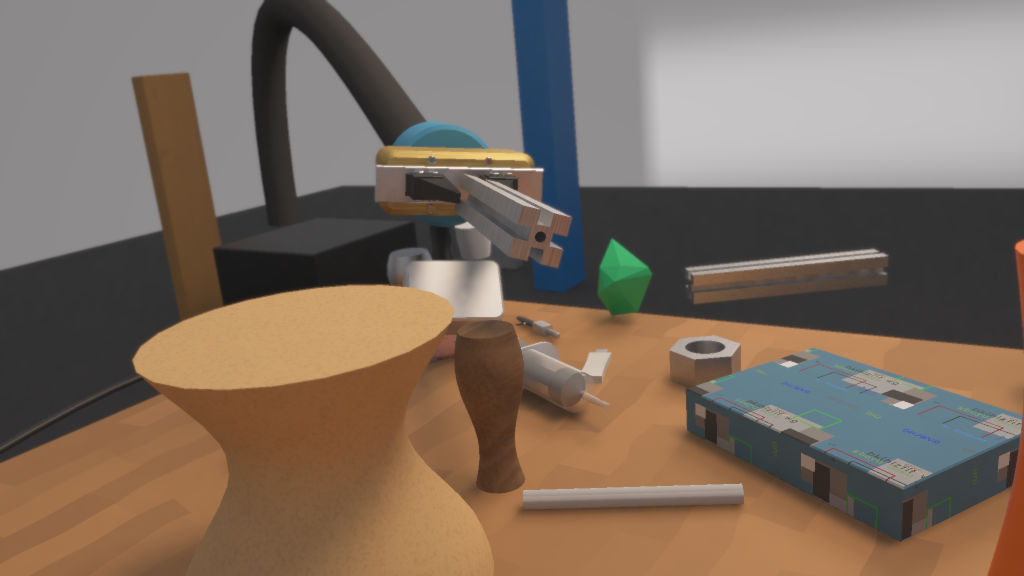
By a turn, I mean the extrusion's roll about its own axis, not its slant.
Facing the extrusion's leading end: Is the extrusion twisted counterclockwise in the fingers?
no
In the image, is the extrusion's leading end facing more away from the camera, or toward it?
toward
